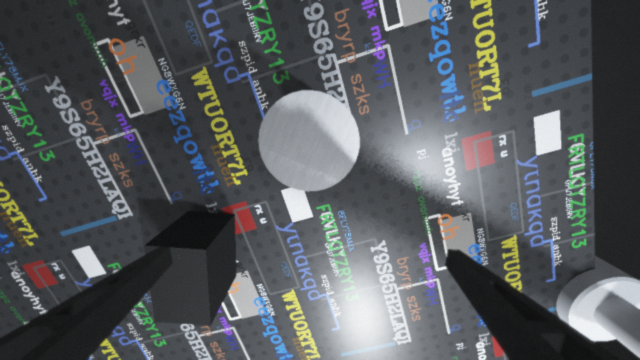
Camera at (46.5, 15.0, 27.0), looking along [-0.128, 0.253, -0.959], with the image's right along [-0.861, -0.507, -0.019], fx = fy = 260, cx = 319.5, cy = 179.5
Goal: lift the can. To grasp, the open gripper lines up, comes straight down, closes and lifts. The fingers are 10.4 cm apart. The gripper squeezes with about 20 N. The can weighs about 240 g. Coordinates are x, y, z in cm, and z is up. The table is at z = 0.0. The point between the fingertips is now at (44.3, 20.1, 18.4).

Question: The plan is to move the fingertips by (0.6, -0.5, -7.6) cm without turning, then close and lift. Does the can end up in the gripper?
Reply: No
